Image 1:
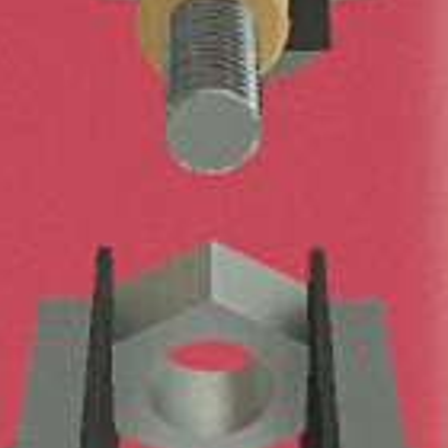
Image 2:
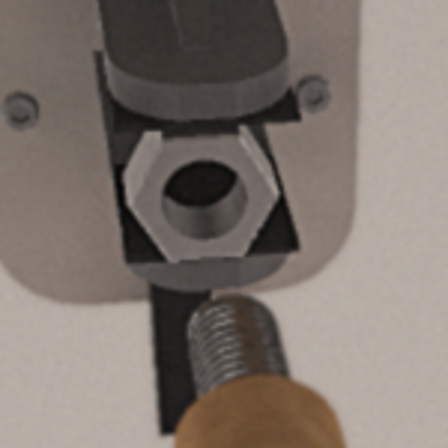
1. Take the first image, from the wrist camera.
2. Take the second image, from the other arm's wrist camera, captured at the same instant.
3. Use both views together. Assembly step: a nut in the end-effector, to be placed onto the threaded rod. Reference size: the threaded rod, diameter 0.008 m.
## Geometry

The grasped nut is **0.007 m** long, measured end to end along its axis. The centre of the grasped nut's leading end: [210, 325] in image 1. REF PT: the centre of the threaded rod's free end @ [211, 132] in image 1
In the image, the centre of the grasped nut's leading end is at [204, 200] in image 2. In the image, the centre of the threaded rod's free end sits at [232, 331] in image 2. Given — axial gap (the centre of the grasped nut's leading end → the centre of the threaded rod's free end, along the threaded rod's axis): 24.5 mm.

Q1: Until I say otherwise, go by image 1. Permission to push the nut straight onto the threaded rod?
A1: Yes. It's lined up and straight, so guide it straight on.
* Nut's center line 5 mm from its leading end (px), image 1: [210, 371]
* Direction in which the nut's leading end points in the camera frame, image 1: [0.01, -0.68, 0.74]
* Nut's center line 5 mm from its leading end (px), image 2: [199, 177]
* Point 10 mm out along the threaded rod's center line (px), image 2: [220, 274]
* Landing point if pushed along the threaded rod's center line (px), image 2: [232, 332]
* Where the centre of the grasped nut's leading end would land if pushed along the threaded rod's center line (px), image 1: [211, 132]
